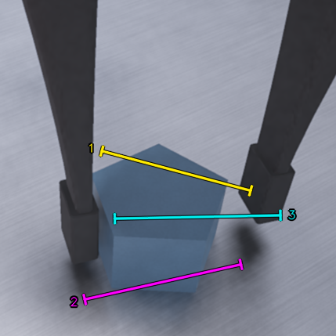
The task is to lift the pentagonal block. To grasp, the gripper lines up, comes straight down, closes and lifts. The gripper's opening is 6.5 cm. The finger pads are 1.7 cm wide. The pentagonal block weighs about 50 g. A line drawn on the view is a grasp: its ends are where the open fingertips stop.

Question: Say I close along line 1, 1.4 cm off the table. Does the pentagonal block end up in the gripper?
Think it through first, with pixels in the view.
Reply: Open fingertips: (101, 151) and (250, 190)
Way in: clear.
The fingers overlap it by 1.7 cm from their tips.
They only catch its edge, so the first finger pushes it aside.
Answer: No
